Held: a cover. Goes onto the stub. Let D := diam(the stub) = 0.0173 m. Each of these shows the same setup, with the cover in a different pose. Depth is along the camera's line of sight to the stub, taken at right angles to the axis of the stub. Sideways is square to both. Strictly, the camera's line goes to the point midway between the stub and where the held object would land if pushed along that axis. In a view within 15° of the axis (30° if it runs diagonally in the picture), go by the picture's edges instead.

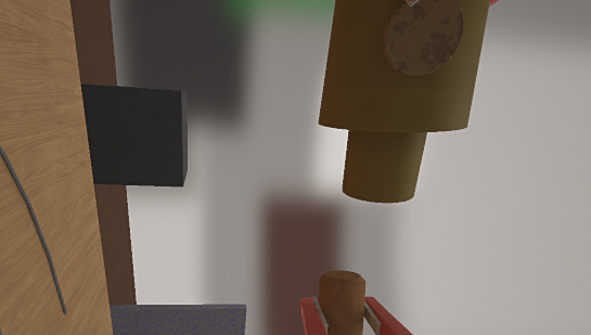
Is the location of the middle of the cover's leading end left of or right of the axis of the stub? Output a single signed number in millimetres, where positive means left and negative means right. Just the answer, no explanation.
-10.4
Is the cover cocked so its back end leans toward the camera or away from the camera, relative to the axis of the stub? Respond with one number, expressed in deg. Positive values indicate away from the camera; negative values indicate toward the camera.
-16
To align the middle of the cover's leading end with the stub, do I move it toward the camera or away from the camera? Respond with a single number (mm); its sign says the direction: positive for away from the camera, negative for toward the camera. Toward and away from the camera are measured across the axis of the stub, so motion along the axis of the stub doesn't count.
1.5

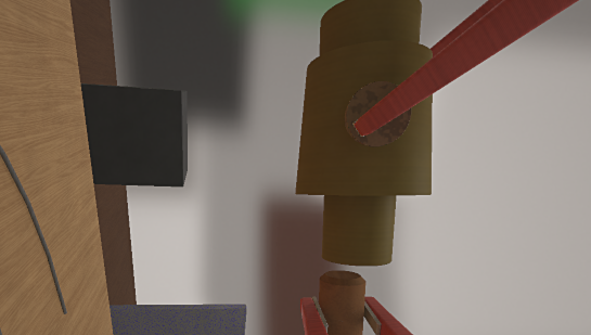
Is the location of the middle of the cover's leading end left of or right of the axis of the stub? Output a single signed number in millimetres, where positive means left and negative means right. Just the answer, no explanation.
-4.4
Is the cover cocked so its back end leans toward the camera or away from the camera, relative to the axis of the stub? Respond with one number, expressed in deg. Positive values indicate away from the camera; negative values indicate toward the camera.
0
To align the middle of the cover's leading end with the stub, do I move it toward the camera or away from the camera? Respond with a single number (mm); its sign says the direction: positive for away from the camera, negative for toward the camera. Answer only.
5.4

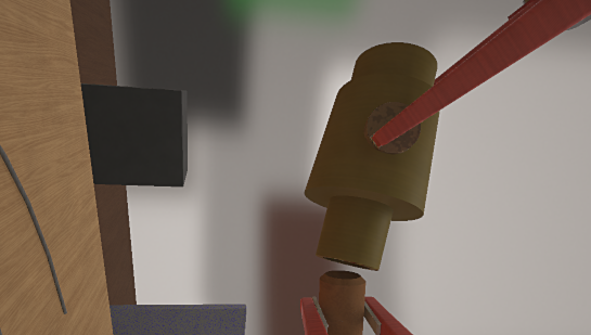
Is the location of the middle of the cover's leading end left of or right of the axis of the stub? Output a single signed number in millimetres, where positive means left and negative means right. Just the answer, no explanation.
-1.1
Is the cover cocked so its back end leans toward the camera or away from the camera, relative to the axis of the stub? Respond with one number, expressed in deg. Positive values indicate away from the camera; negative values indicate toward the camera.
16
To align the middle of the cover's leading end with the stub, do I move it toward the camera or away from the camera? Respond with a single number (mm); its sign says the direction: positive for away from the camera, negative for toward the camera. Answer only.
-1.3

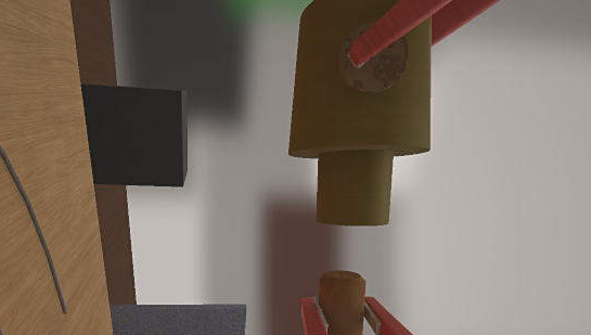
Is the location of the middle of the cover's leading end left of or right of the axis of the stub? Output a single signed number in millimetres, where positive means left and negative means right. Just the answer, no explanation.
-2.1
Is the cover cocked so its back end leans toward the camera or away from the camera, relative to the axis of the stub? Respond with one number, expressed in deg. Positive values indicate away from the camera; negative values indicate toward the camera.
0
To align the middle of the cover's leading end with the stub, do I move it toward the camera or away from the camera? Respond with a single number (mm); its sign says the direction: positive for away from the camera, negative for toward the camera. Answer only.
9.1

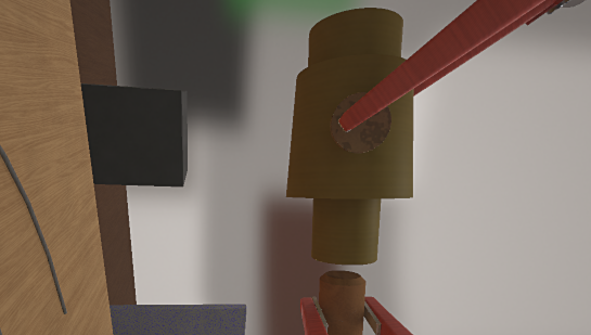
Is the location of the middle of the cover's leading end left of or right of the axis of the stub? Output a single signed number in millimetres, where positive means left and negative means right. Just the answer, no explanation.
0.0
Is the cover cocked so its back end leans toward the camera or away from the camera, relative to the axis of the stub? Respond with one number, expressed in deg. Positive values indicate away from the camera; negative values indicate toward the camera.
0
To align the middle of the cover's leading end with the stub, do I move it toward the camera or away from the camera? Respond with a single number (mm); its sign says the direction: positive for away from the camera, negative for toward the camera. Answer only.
0.0

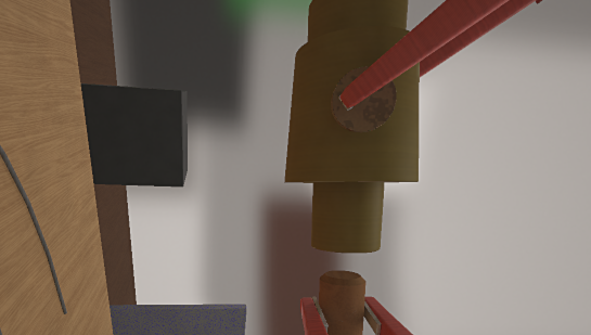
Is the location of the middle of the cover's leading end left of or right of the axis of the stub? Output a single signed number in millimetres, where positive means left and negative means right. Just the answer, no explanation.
-0.3
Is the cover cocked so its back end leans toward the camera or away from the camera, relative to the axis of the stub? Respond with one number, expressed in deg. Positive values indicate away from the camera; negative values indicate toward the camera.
0
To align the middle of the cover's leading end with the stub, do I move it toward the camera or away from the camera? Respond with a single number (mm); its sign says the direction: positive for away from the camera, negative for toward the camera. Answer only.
5.4

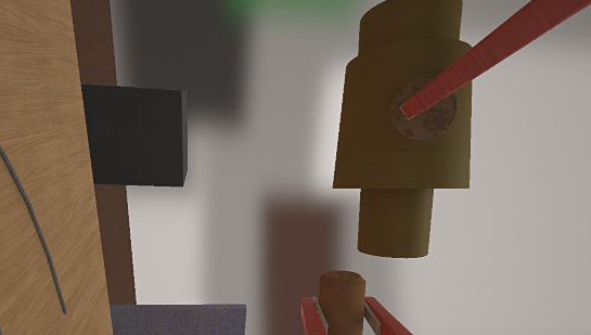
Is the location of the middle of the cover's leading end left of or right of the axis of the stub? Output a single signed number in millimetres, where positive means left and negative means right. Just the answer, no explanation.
-16.8
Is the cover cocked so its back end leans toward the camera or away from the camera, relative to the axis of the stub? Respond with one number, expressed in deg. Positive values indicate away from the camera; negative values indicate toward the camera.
0

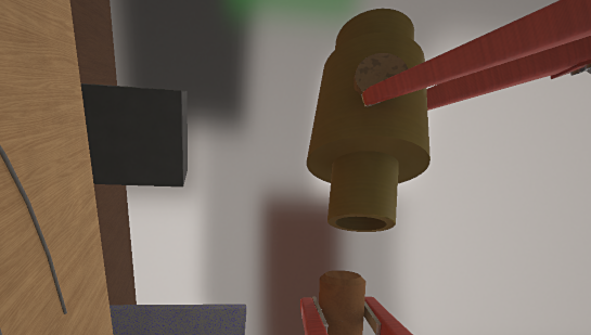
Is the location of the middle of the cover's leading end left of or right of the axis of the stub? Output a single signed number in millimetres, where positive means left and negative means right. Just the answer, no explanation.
-5.5
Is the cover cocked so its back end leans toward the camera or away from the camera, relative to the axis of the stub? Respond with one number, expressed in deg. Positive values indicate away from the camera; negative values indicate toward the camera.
22
